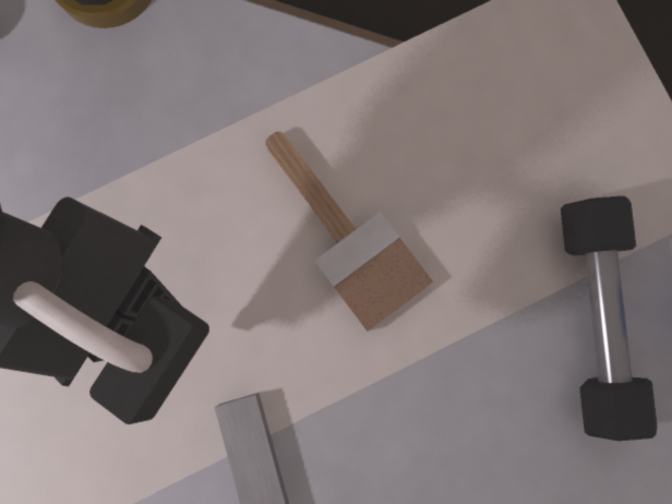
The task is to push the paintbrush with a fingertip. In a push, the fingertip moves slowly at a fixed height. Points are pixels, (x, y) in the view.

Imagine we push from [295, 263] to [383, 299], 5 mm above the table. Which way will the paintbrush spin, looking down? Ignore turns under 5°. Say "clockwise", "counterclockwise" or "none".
counterclockwise
